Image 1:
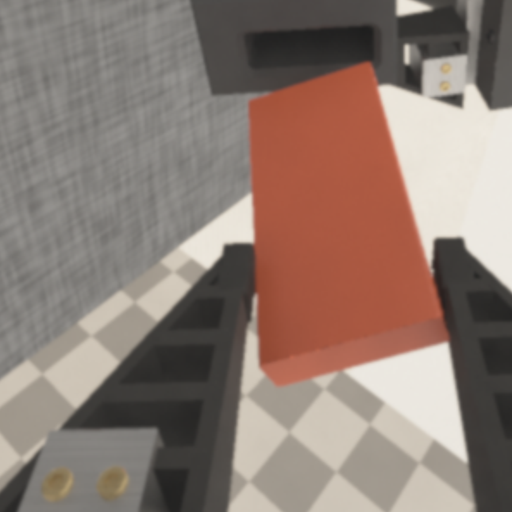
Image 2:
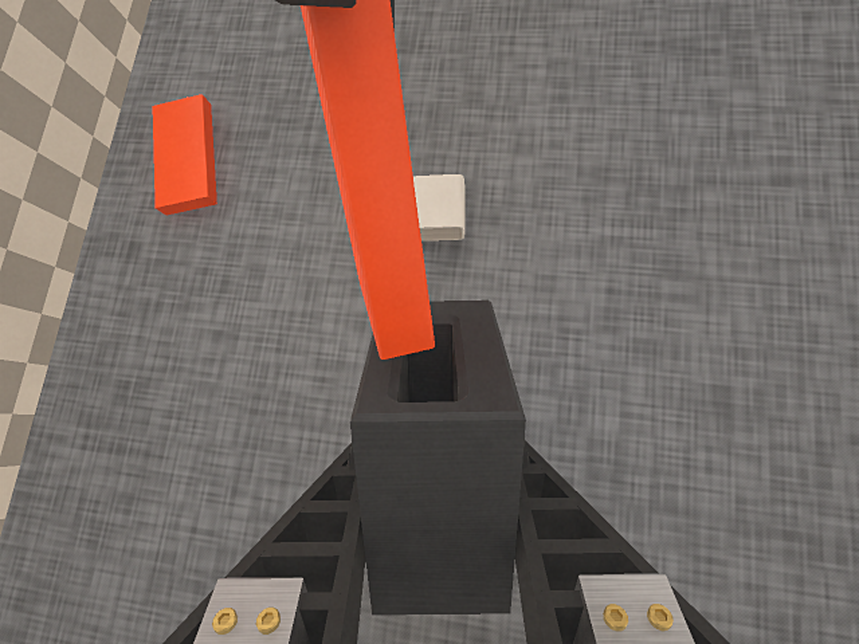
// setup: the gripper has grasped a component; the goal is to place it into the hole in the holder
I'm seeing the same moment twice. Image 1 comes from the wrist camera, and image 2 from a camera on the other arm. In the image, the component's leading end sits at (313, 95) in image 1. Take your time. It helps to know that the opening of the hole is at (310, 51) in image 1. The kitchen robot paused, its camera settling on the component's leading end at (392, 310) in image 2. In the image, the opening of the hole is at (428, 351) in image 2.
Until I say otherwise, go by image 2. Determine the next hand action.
Tilt the component's rear end 6° to the right and 6° further from the camera, pivoting on its tip. Turn it 14° clockwise, as seen from its rear end. Shift the component 8.2 mm to the right. Then slide it straight in.

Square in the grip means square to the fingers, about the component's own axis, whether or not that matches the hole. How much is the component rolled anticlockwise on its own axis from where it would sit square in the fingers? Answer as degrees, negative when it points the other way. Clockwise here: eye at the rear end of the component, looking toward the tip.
15
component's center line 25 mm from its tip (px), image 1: (323, 156)
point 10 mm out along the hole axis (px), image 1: (309, 69)
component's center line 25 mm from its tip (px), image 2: (374, 207)
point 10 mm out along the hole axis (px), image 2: (427, 314)
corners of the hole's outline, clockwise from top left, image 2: (405, 318), (452, 317), (459, 396), (396, 397)
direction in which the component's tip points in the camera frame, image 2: [0.11, 0.85, 0.52]
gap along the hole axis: 11.3 mm
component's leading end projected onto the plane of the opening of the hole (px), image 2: (395, 352)
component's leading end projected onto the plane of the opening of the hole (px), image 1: (314, 73)

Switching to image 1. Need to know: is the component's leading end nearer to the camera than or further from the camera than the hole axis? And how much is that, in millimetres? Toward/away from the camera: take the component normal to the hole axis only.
8.1 mm further

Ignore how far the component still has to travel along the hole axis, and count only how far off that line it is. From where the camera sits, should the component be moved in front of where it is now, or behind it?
in front
